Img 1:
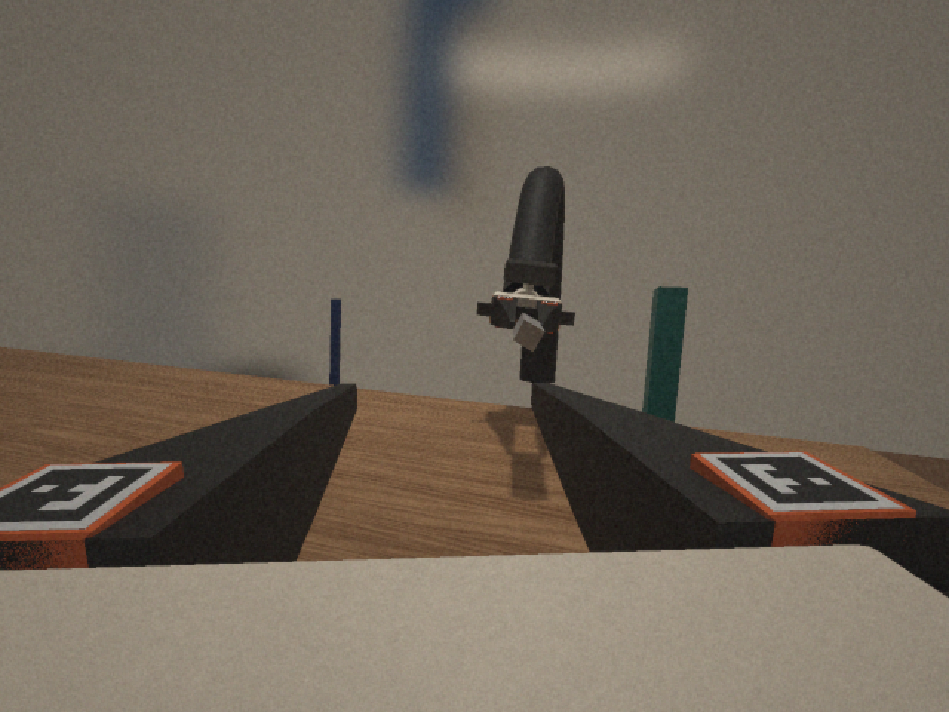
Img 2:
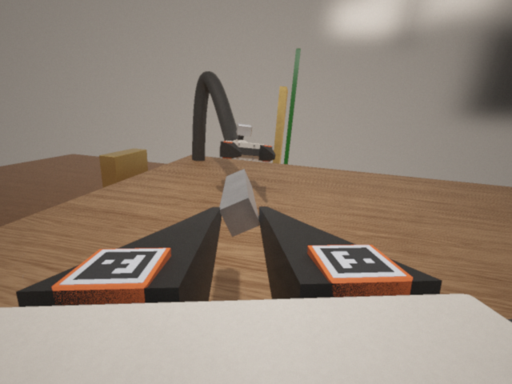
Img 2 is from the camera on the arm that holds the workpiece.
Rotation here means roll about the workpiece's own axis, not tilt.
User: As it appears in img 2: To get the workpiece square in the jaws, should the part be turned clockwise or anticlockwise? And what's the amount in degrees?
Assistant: 23° clockwise
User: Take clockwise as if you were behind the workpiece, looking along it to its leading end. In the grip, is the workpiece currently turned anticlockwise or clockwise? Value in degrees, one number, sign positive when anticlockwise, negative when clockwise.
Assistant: 23
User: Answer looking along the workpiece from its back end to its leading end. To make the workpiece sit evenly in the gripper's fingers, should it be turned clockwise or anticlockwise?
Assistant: clockwise
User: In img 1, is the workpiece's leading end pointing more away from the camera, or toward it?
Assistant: toward
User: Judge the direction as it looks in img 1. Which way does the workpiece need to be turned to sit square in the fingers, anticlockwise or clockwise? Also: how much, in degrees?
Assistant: 23° anticlockwise
